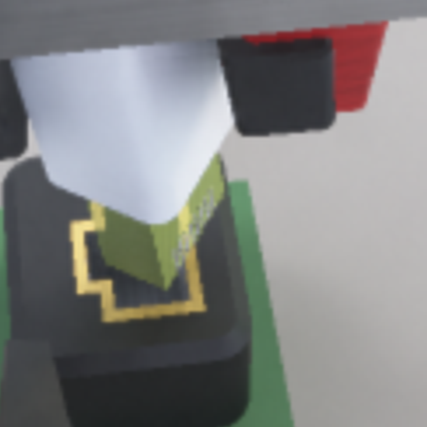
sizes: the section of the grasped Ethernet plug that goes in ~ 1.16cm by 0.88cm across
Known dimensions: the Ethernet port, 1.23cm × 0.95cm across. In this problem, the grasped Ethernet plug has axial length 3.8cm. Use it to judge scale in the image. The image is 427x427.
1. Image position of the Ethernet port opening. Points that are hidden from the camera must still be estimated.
(145, 249)
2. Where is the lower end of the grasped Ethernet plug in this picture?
(165, 228)
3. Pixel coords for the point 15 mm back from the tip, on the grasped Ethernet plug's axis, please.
(144, 139)
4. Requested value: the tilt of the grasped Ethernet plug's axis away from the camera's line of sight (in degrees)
32
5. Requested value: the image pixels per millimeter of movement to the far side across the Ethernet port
8.9
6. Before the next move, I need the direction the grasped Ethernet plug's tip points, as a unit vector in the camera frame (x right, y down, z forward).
[0.15, 0.64, 0.75]
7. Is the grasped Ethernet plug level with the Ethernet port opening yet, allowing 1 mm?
No
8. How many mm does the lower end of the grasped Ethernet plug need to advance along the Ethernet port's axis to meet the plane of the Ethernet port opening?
5 mm
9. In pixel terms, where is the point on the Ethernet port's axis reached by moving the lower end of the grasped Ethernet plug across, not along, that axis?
(143, 220)
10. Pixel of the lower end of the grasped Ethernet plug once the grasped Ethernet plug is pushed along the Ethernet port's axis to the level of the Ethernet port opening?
(167, 257)
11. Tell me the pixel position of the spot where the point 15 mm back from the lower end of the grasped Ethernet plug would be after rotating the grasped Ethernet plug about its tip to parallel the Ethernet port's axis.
(161, 137)
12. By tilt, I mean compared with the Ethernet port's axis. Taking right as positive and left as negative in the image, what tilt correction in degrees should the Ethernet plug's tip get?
-6°
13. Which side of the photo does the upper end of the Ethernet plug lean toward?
The left.
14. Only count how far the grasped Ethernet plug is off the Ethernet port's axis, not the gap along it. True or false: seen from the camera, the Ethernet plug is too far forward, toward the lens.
True
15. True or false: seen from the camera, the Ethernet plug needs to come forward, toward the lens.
False
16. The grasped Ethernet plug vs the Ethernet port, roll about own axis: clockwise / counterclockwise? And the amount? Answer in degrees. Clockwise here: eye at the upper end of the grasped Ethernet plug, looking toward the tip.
36 deg clockwise
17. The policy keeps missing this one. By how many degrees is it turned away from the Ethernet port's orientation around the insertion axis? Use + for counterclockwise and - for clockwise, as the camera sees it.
-36°
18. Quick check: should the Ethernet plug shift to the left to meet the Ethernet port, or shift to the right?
It should shift to the left.
